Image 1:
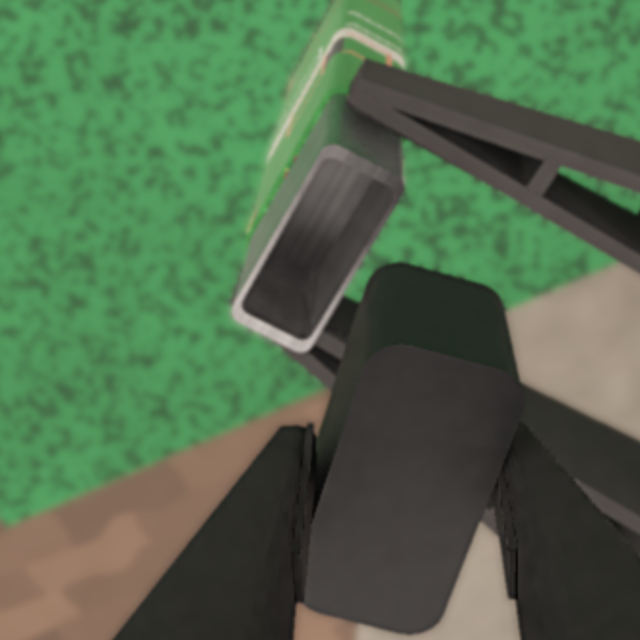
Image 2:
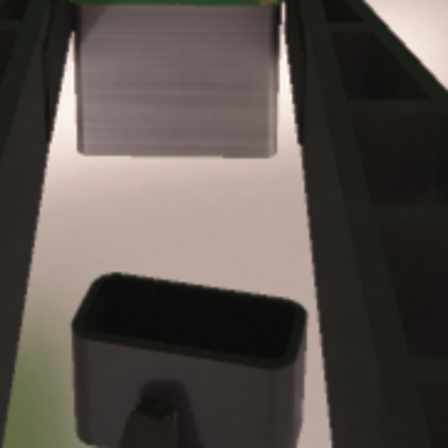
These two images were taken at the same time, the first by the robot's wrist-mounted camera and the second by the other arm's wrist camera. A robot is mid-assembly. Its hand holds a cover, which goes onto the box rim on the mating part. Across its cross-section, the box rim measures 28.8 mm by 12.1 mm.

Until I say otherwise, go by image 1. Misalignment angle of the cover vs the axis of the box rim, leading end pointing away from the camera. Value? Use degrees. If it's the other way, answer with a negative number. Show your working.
Leading end at (402, 395)
10 mm back along its center line: (403, 442)
If it were straight, that would be at (403, 442)
The difference has a component of 0.0 px closer to the camera
At about 7.98 px/mm, that's 0.0 / 7.98 = 0.0 mm
Its back end leans asin(0.0 / 10) = 0° that way
=> 0

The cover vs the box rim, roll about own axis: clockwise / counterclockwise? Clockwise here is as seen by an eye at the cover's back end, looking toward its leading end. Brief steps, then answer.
Across its leading end, its midline runs from (335, 377) to (469, 413)
Matched to the box rim, that would run from (340, 365) to (462, 425)
So it's rolled about 13° counterclockwise
=> counterclockwise

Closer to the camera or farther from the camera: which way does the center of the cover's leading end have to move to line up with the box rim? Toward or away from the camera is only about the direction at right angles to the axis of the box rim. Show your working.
Image 1: leading end at (402, 395), box rim at (316, 251)
Image 2: leading end at (190, 317), box rim at (177, 135)
Let g be the gap along the axis, d the offset away from image 1's camera, and s the offset to the right in image 1
s ≈ 11.5 mm
In image 1 it looks 15.3 mm out along the axis: 0.4 g + 0.91 d - 0.08 s = 15.3
In image 2 it looks 26.2 mm out along the axis: 0.86 g + 0.24 d + 0.44 s = 26.2
Solving: g = 22.3 mm, d = 8.0 mm
=> closer

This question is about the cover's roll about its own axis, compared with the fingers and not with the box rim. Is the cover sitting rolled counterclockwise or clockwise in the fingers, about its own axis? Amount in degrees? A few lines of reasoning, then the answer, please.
Across its leading end, its midline runs from (335, 377) to (469, 413)
Square in the fingers, that would run from (332, 397) to (472, 394)
So it's rolled about 18° clockwise
=> 18 deg clockwise
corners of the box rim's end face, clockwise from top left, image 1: (327, 139), (410, 183), (305, 356), (226, 316)
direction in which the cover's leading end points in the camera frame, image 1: [0.02, -0.33, 0.94]
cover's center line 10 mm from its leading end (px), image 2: (189, 371)
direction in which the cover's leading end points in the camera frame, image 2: [0.00, -0.90, -0.43]
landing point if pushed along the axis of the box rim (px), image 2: (190, 186)
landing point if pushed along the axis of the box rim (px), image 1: (399, 311)
